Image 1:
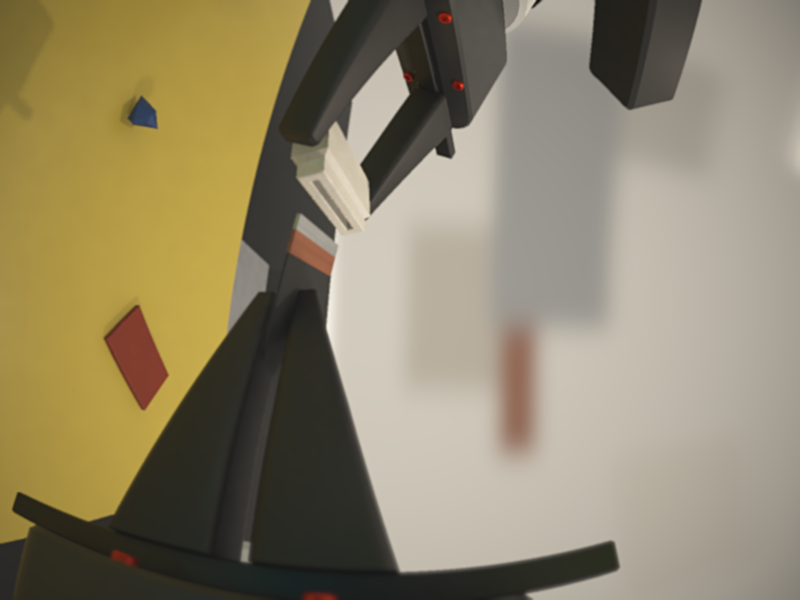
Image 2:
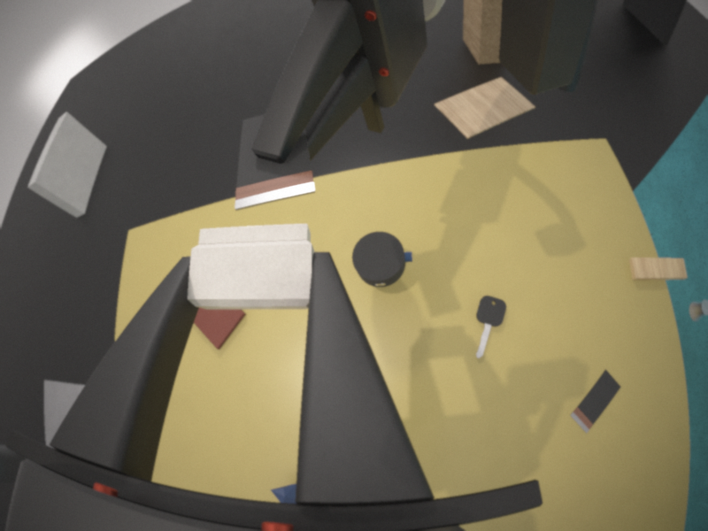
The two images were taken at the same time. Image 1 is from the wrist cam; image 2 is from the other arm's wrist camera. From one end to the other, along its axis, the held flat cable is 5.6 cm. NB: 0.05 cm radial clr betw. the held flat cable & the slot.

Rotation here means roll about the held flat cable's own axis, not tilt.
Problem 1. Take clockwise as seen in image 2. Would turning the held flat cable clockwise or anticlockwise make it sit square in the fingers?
anticlockwise

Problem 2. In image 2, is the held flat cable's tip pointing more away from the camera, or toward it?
toward

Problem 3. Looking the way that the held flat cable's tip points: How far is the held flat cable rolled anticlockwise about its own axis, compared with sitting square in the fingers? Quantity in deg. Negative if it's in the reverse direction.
+11
